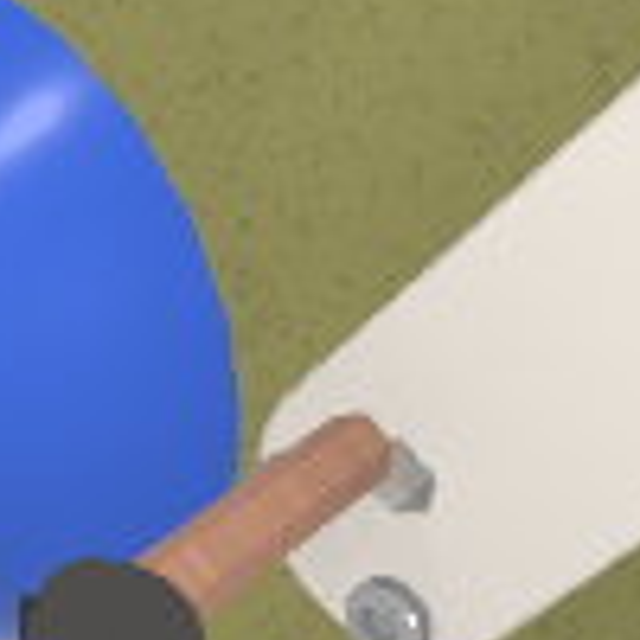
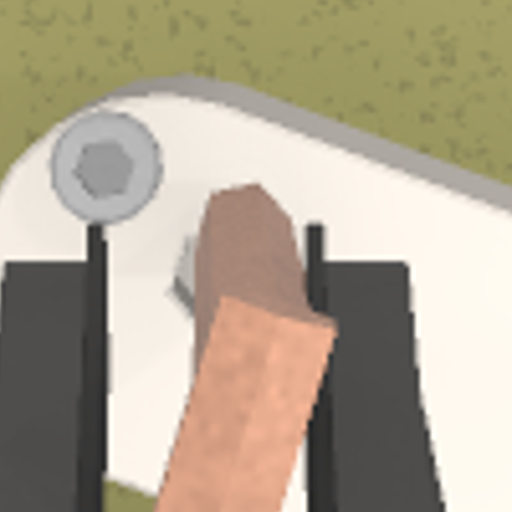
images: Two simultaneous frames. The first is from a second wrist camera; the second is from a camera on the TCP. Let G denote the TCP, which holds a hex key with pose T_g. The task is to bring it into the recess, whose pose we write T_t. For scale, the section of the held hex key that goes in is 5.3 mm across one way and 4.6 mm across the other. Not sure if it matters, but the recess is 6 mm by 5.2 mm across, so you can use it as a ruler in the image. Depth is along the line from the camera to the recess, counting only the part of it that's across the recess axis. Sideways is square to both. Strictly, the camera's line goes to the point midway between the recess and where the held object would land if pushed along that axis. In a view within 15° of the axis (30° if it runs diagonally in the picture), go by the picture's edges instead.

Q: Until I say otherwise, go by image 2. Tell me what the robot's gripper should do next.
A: Swing the hex key's tail end 3° left, pivoting on its tip. Turn it 3° clockwise, as seen from its tail end. Shift the hex key 1.1 mm left and 2.9 mm down in the image. Then guide it straight in.
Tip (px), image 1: (363, 444)
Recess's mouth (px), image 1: (395, 480)
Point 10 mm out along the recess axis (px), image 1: (310, 549)
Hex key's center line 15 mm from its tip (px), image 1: (235, 540)
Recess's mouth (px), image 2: (223, 281)
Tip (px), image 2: (243, 227)
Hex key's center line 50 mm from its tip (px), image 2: (259, 376)
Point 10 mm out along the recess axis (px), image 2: (214, 304)
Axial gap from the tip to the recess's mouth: 0.3 mm
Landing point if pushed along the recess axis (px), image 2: (243, 227)
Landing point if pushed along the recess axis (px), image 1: (365, 442)
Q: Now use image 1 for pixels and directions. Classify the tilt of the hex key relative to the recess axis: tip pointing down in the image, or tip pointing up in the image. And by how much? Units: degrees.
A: 0°
